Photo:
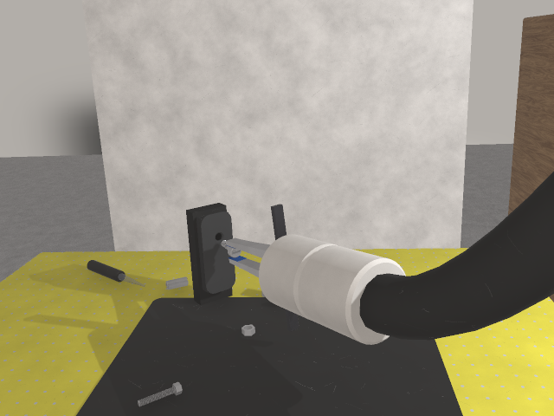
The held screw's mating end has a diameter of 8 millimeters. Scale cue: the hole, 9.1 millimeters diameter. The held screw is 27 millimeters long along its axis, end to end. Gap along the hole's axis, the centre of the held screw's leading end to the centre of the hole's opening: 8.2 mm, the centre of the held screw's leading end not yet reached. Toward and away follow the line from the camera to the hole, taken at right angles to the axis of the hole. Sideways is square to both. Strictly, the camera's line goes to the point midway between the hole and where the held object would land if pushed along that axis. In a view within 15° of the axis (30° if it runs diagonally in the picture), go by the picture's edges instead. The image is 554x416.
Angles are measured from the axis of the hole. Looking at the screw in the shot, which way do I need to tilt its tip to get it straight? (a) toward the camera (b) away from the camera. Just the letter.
b
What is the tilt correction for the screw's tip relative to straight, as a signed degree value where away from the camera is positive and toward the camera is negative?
+6°
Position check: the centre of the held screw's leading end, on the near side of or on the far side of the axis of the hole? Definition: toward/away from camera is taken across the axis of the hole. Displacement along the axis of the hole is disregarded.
Far side
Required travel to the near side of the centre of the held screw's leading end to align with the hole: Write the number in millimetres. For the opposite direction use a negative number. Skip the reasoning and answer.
4.0
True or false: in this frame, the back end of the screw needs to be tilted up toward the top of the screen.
True
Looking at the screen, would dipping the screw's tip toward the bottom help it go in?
Yes
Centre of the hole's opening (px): [219, 237]
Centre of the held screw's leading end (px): [223, 243]
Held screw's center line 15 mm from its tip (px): [230, 248]
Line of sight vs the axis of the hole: 34°
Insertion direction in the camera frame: [-0.59, -0.20, 0.78]
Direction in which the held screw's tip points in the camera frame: [-0.60, -0.34, 0.73]
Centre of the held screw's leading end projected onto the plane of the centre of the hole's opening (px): [220, 241]
